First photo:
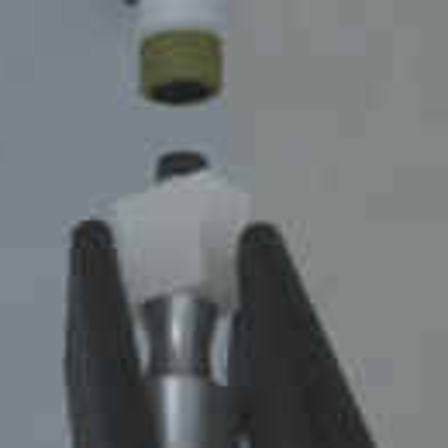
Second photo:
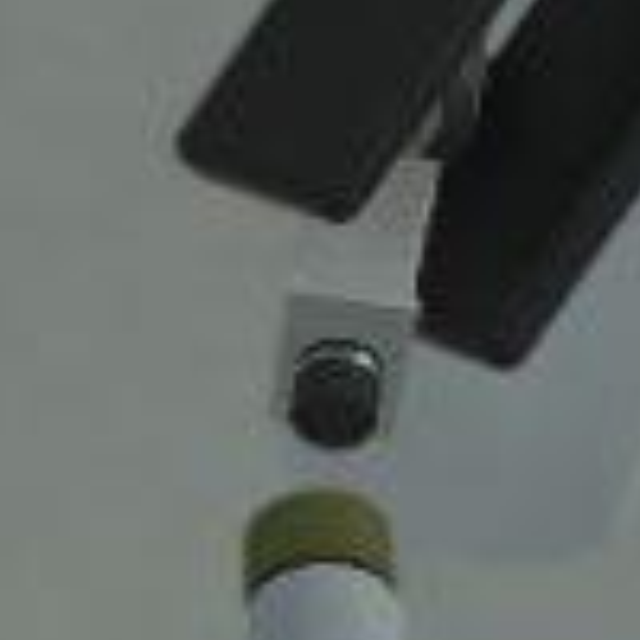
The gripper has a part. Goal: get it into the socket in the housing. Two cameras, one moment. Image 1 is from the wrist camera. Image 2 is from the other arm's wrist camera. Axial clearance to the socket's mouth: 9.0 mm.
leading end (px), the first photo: [182, 162]
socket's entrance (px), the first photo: [181, 92]
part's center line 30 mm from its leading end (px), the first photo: [178, 414]
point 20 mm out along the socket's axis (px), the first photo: [184, 261]
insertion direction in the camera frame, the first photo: [0.03, -0.97, 0.25]
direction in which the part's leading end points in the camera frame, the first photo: [0.09, -0.91, 0.41]
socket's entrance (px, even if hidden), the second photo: [316, 535]
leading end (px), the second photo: [332, 423]
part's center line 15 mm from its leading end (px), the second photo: [358, 254]
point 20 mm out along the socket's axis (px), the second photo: [303, 315]
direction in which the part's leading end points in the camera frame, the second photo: [-0.19, 0.84, -0.51]
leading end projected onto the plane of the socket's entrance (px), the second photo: [339, 525]
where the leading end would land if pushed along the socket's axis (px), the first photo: [181, 87]
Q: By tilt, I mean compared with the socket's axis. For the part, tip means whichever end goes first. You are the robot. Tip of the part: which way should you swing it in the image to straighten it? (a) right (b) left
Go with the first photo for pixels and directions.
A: b
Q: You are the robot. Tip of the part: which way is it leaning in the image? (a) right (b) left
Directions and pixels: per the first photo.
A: a
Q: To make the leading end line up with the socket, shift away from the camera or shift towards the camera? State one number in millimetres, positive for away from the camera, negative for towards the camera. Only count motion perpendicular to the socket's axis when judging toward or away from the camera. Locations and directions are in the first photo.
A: +1.6
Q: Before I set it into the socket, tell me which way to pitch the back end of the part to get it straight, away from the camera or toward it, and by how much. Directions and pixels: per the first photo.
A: Away from the camera by 10°
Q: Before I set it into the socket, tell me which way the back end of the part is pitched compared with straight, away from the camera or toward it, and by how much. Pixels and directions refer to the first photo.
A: Toward the camera by 10°
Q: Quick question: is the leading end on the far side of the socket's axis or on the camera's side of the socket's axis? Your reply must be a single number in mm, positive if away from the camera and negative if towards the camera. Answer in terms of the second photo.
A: -0.8
